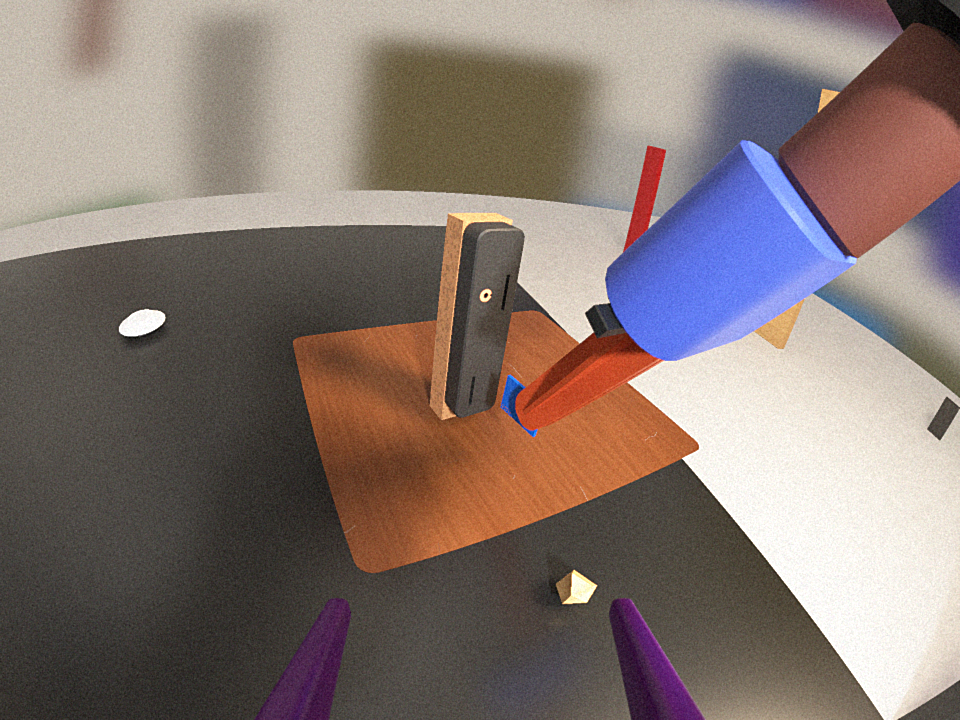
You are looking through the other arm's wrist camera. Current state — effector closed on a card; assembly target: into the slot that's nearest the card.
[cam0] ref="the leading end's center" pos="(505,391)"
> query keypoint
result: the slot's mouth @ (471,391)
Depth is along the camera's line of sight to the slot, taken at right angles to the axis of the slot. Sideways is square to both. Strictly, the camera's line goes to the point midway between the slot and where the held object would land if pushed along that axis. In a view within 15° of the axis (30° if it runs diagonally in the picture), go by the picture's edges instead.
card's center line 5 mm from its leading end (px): (510,395)
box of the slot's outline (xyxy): [468, 376, 475, 406]
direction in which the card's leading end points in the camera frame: [-0.57, -0.50, 0.65]

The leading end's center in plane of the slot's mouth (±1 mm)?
no
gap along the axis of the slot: 30.0 mm
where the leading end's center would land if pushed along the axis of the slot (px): (479,366)
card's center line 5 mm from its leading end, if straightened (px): (509,395)

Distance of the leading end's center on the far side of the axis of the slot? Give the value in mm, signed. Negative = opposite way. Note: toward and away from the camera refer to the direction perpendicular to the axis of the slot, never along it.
-12.5

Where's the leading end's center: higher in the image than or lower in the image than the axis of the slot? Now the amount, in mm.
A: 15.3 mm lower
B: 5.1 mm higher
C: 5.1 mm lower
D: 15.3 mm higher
D
